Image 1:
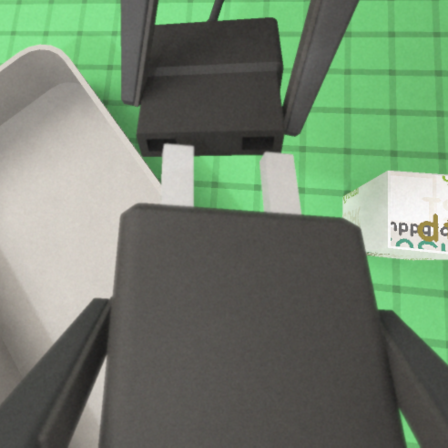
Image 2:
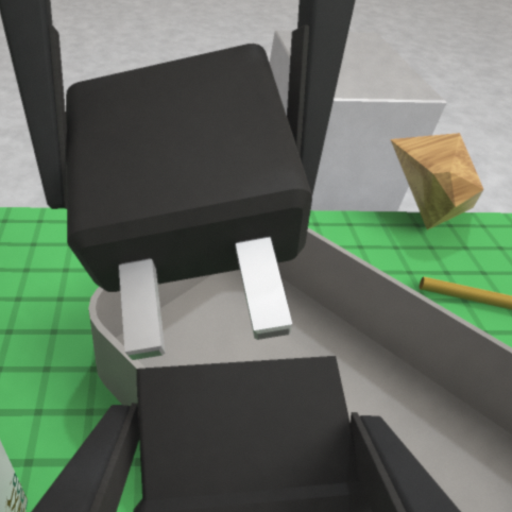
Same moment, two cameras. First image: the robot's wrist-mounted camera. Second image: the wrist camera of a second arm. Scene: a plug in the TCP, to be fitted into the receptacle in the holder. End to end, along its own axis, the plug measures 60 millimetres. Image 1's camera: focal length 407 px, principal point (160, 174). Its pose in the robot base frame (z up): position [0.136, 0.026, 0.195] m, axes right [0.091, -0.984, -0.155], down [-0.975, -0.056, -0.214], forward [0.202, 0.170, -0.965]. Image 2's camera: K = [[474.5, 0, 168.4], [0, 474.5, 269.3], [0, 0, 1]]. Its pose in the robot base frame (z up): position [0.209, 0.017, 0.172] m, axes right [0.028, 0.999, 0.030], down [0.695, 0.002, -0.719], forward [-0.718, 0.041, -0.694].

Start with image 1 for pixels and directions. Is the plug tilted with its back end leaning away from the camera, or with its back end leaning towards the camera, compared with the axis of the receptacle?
Away
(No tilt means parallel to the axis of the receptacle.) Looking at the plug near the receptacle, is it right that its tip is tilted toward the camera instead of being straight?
Yes
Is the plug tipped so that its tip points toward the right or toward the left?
Its tip points toward the left.
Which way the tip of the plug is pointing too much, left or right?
It points too much to the left.
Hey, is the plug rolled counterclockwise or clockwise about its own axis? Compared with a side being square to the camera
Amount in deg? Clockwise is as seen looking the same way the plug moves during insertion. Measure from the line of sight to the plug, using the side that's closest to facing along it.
14.5 degrees clockwise
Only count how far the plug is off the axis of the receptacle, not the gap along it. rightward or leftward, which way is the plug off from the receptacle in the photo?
rightward
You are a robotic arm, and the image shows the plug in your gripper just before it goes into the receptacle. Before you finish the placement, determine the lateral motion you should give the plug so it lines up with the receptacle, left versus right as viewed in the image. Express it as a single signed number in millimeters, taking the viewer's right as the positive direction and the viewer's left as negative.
-4 mm
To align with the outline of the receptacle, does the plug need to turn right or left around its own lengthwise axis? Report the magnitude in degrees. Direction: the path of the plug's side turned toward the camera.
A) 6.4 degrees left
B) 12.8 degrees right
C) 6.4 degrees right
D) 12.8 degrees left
D
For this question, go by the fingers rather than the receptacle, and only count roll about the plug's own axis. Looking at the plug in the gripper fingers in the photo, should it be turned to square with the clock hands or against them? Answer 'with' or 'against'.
against
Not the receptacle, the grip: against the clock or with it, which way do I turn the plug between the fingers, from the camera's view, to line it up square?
against
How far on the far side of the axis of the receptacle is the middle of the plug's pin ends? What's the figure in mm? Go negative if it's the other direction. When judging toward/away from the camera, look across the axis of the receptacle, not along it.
-2
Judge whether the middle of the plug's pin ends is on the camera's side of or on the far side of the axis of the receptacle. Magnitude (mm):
2 mm to the camera's side
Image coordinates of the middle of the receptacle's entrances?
(209, 144)
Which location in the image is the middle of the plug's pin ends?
(227, 152)
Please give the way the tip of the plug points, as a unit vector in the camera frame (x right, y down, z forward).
[0.04, -0.87, 0.48]
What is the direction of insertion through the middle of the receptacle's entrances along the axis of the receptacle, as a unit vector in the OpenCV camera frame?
[0.08, -0.82, 0.57]
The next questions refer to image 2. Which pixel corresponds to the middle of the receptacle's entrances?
(233, 367)
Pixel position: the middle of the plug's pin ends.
(208, 344)
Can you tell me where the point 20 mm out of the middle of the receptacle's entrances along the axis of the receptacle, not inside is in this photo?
(219, 260)
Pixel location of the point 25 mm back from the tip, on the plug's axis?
(189, 224)
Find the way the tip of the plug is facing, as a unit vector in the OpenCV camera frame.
[0.11, 0.87, -0.48]
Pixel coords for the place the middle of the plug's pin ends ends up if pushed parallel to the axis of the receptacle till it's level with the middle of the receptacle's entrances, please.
(211, 366)
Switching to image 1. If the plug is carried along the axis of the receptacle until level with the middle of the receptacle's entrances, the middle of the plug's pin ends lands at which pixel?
(227, 139)
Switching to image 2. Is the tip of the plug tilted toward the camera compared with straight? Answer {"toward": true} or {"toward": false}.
{"toward": true}
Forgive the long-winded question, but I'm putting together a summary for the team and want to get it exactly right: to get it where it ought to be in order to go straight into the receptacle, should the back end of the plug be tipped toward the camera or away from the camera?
Toward
